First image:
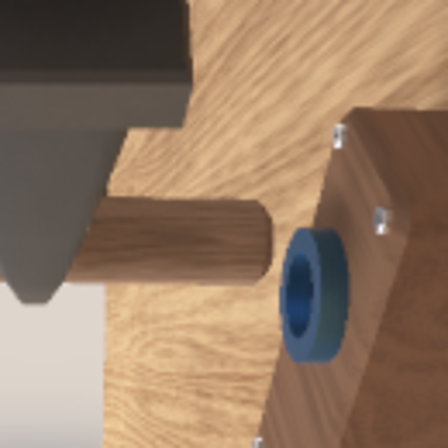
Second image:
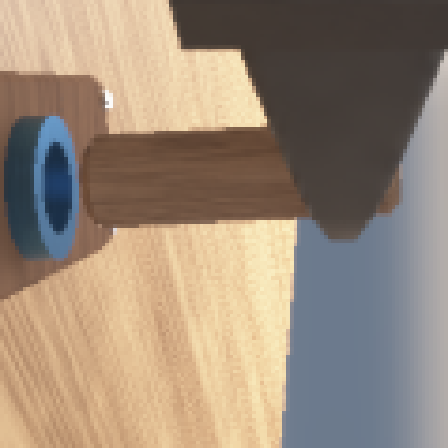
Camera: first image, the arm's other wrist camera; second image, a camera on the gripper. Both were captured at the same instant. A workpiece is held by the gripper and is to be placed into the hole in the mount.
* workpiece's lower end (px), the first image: (265, 242)
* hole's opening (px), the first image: (298, 295)
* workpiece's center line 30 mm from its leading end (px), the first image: (97, 240)
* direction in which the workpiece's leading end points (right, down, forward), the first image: [1.00, 0.01, 0.08]
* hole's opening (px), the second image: (57, 187)
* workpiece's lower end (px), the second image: (89, 182)
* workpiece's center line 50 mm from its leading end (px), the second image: (397, 166)
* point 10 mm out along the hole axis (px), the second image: (114, 186)
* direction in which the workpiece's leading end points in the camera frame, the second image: [-1.00, 0.05, 0.07]
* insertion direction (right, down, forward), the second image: [-1.00, 0.02, 0.06]
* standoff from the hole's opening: 0.92 cm
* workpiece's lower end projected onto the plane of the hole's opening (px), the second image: (34, 183)
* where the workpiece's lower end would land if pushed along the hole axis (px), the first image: (316, 244)
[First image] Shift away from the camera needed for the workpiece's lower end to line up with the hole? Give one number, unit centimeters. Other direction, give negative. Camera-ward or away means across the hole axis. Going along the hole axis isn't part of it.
0.88
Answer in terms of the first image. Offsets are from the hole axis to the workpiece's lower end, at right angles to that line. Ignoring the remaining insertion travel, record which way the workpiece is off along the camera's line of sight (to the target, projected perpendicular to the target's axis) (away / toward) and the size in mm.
Toward, 8.8 mm
